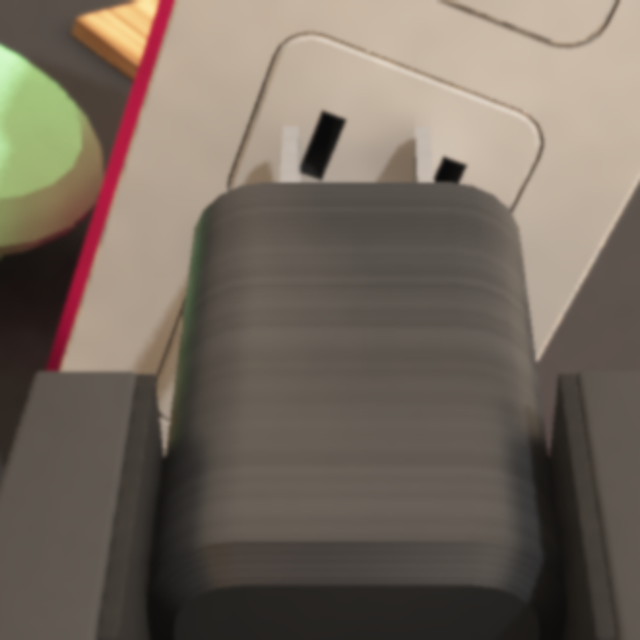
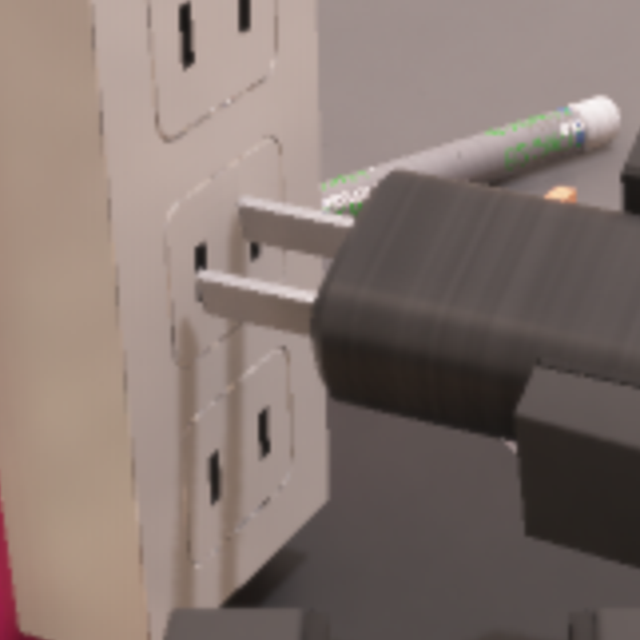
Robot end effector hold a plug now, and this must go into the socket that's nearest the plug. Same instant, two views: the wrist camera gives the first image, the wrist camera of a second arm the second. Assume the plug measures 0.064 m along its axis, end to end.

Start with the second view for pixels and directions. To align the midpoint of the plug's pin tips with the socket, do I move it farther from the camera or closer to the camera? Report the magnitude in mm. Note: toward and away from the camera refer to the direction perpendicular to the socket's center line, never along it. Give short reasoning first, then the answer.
The second view: leading end at [221, 254], socket at [228, 251]
The first view: leading end at [356, 152], socket at [382, 168]
Let g be the gap along the axis, d the offset away from the second view's camera, and s the offset downward in the second view
s ≈ 0.5 mm
In the second view it looks -0.8 mm out along the axis: 0.88 g + 0.48 d = -0.8
In the first view it looks -2.7 mm across the axis (right is positive): 0.73 d - 0.68 s = -2.7
Solving: g = 0.9 mm, d = -3.2 mm
Answer: Farther, 3.2 mm

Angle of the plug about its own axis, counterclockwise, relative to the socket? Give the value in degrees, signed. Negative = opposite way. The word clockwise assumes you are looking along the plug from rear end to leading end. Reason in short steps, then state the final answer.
Across its leading end, its midline runs from [198, 295] to [244, 213]
Matched to the socket, that would run from [196, 278] to [245, 230]
So it's rolled about 20° counterclockwise
Answer: 20

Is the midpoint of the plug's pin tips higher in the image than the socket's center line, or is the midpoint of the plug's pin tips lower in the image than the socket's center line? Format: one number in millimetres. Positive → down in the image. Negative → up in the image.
0.5

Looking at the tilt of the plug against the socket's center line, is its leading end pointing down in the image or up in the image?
Down

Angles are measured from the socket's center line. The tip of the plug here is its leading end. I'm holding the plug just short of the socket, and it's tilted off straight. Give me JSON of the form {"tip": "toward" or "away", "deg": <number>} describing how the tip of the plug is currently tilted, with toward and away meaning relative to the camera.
{"tip": "toward", "deg": 6}
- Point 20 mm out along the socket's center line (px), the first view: [365, 279]
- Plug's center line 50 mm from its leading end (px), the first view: [356, 513]
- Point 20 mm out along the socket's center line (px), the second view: [370, 286]
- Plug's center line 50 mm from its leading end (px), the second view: [610, 336]
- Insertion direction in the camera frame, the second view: [-0.90, -0.29, 0.34]
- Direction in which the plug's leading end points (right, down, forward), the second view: [-0.94, -0.25, 0.25]
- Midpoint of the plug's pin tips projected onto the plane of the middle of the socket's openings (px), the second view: [215, 252]
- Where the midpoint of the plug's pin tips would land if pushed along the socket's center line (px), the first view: [357, 147]

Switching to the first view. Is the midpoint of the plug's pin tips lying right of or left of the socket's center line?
Left
